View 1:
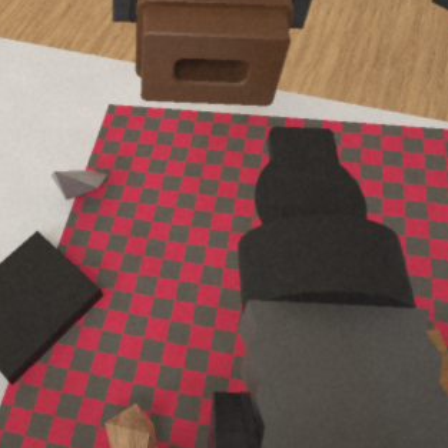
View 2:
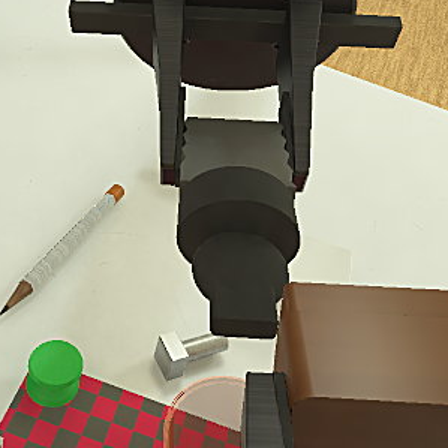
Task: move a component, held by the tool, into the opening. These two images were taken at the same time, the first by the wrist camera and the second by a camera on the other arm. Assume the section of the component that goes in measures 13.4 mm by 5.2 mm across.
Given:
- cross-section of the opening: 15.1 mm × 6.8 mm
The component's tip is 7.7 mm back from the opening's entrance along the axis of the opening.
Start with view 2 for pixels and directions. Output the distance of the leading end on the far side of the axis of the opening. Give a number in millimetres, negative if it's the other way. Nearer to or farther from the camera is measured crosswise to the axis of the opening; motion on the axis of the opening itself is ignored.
5

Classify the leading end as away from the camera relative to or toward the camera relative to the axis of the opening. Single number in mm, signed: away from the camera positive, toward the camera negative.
5

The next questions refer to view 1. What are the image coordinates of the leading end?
(299, 134)

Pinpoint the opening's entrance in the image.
(211, 72)

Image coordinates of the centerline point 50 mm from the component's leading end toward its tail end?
(337, 379)

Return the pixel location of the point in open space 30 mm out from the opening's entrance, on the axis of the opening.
(216, 194)

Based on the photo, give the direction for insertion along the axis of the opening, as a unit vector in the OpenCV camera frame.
[0.06, -0.78, 0.62]

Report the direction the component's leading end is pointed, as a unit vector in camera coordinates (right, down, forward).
[0.06, -0.78, 0.62]

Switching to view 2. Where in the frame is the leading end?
(244, 329)

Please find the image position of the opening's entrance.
(360, 328)

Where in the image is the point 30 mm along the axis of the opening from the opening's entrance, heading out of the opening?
(330, 222)

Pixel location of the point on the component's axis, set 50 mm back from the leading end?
(234, 182)

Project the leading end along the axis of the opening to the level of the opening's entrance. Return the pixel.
(246, 361)

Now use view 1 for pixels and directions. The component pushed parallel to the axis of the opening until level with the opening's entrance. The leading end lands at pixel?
(295, 107)
